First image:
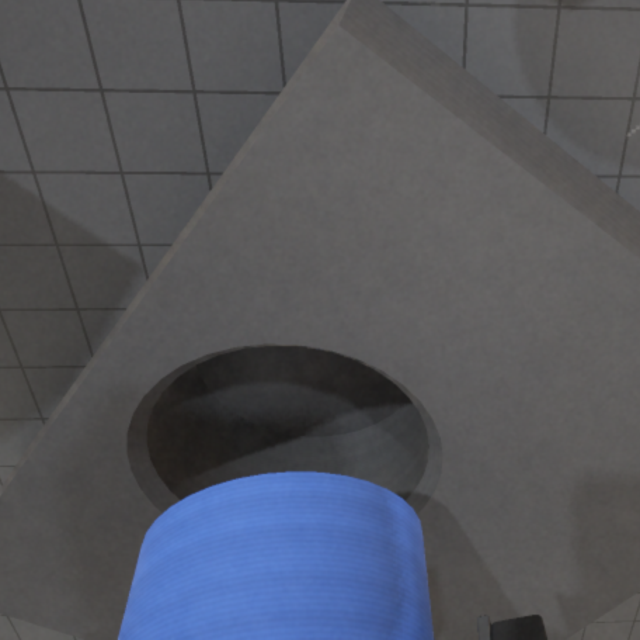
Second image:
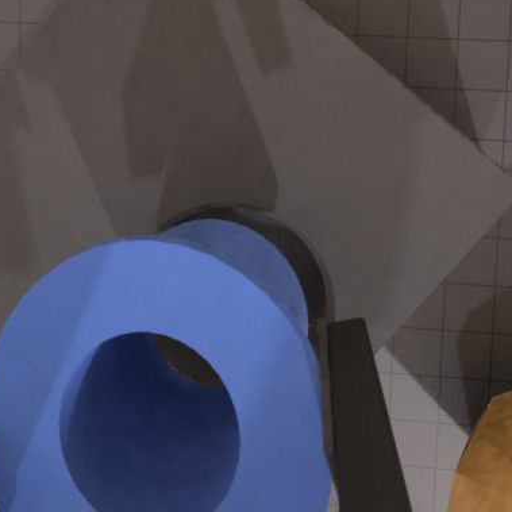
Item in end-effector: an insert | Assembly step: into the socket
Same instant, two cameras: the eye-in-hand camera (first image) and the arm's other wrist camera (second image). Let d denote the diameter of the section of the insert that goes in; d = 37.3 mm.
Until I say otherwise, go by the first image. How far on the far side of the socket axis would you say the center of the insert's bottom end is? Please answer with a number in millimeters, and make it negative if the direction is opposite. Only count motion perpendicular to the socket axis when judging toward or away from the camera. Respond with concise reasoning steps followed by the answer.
The first image: leading end at [288, 551], socket at [288, 463]
The second image: leading end at [212, 317], socket at [229, 305]
Let g be the gap along the axis, d the offset away from the first image's camera, and s the offset to the right in the first image
s ≈ 2.2 mm
In the first image it looks 11.0 mm out along the axis: 0.78 g + 0.63 d - 0.01 s = 11.0
In the second image it looks 2.7 mm out along the axis: 0.58 g - 0.81 d + 0.04 s = 2.7
Solving: g = 10.6 mm, d = 4.4 mm
Answer: 4.4
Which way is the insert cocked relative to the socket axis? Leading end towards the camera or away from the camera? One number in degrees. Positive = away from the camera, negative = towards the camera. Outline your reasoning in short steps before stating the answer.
If it were straight, the insert would be seen about 58° from end-on
It's seen about 63° from end-on
Its back end leans 63 - 58 = 5° away from the camera, so its leading end points towards the camera
Answer: -5
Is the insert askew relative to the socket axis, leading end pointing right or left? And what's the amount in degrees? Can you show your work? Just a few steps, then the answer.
Leading end at [288, 551]
10 mm back along its center line: [282, 632]
If it were straight, that would be at [273, 628]
The difference has a component of 9.5 px right
At about 8.18 px/mm, that's 9.5 / 8.18 = 1.2 mm
Its back end leans asin(1.2 / 10) = 7° that way, so its leading end points left
Answer: 7° left
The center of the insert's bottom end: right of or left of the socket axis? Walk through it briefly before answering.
Leading end at [288, 551], socket at [288, 463]
Gap along the axis ≈ 10.6 mm
Pushed straight in, it lands at [300, 484]
Its miss has a component of 15.0 px right
Scale that way ≈ 6.74 px/mm
Offset = 15.0 / 6.74 = 2.2 mm
Answer: Right
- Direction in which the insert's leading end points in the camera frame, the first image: [-0.14, -0.58, 0.80]
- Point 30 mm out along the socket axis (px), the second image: [190, 435]
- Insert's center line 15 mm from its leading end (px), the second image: [182, 369]
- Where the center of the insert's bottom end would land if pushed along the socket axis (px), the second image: [224, 283]
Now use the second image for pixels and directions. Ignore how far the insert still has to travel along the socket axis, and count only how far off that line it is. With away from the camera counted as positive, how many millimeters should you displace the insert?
4.2 mm
